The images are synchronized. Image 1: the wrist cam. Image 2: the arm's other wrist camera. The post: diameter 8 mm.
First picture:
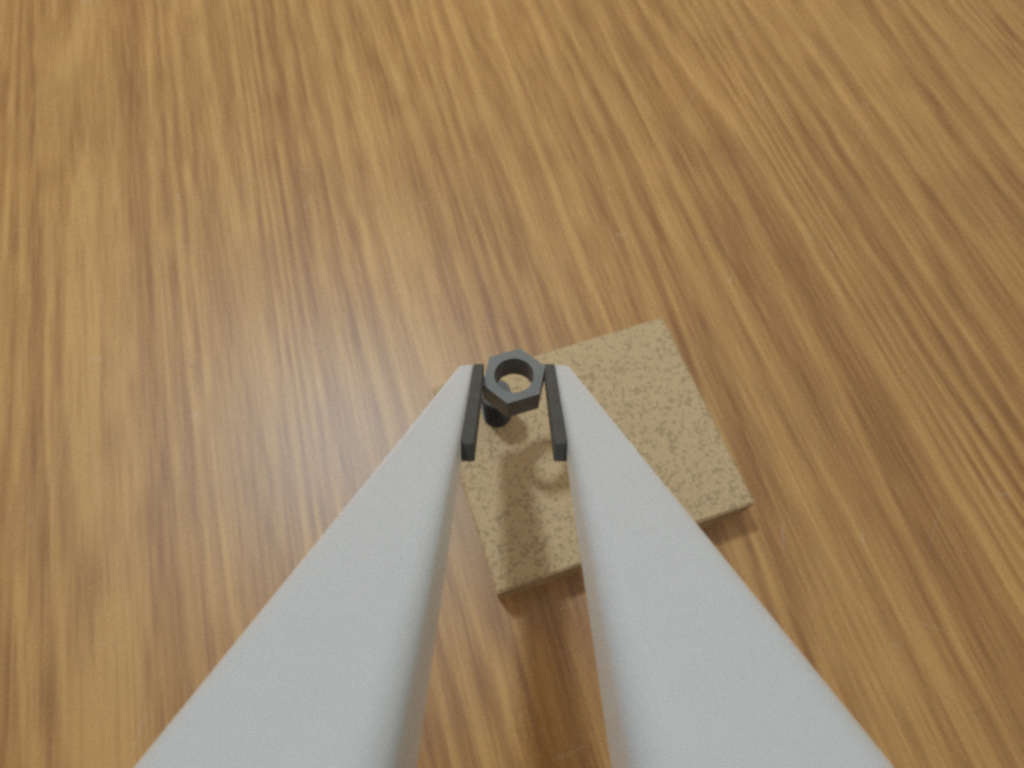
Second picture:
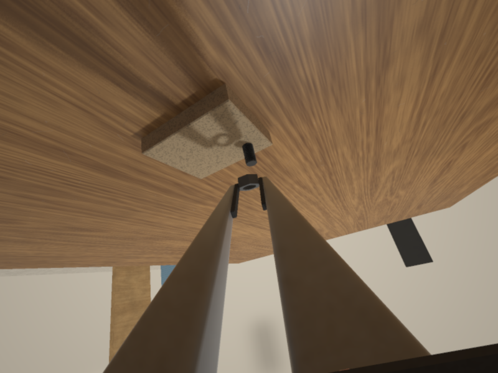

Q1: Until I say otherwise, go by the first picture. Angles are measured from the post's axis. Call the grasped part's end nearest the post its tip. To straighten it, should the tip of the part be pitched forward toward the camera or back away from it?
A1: The tip should be pitched back away from the camera.

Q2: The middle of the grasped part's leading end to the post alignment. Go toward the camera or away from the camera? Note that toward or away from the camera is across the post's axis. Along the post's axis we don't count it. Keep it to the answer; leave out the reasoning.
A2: away

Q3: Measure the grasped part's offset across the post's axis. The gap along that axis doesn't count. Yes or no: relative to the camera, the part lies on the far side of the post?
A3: No
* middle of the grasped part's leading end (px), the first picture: (514, 390)
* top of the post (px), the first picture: (495, 392)
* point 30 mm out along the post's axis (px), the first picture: (492, 335)
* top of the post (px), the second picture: (251, 163)
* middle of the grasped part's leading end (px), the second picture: (247, 177)
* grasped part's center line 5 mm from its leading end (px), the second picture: (248, 184)
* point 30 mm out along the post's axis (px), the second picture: (261, 203)
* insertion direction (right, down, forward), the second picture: [-0.20, -0.90, 0.40]
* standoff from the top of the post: 11.6 mm
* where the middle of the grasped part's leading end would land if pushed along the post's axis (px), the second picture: (243, 162)
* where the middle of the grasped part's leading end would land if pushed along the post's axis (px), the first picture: (514, 409)
